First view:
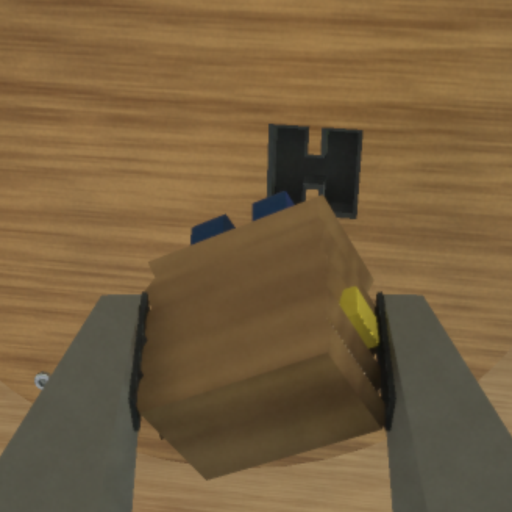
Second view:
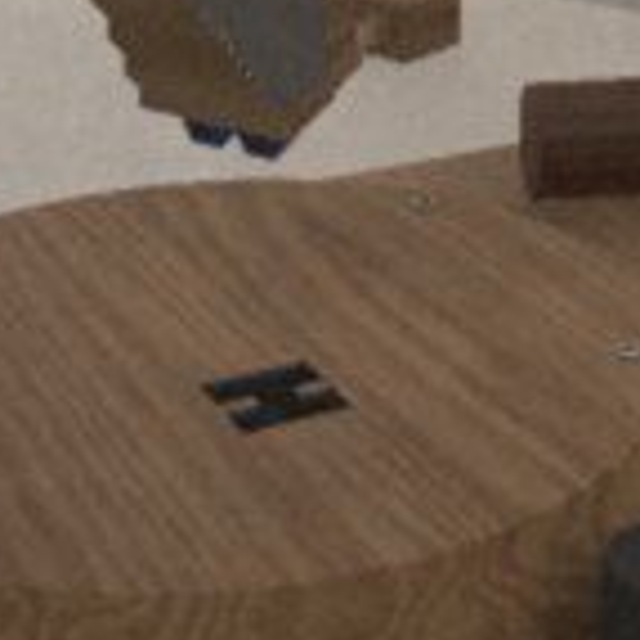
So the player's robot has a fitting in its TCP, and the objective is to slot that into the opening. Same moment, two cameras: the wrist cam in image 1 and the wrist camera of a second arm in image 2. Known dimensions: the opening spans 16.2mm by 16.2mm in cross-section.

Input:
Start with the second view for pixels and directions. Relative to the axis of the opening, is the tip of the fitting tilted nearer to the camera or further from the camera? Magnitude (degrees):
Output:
further, 15.7°

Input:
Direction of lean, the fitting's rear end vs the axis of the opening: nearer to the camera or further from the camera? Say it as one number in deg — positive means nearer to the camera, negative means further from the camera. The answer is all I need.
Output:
15.7

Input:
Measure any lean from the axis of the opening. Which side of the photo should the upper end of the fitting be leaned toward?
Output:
The right.

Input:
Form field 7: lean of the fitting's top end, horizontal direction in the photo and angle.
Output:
Left, 15.6°

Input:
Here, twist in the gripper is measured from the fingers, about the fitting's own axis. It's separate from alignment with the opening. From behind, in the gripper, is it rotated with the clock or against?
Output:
against

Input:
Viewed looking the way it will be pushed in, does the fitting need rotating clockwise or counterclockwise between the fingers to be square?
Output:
clockwise

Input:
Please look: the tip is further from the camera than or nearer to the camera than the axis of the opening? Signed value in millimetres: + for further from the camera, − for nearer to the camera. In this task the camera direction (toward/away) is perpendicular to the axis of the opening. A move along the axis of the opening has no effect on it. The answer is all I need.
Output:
4

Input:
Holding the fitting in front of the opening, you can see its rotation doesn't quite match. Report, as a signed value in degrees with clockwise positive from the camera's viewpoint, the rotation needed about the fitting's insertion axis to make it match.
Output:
+27.1 degrees

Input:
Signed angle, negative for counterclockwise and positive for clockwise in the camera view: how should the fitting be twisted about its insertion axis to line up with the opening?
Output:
27.1°

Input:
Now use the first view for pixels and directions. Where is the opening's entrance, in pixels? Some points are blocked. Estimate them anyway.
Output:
(313, 172)

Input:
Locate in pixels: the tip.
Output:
(262, 241)

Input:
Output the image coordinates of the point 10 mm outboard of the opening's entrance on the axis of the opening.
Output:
(308, 189)

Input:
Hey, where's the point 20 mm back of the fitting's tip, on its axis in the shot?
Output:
(262, 341)

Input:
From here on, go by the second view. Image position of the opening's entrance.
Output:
(275, 396)

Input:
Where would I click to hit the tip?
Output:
(265, 120)

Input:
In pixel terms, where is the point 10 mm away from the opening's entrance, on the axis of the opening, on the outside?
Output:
(271, 336)

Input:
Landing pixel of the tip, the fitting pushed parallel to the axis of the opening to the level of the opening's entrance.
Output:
(280, 382)

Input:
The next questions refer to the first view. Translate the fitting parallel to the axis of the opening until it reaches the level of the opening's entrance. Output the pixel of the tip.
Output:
(294, 158)

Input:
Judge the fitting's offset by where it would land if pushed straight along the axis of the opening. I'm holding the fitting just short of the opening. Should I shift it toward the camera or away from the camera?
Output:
I should shift it away from the camera.
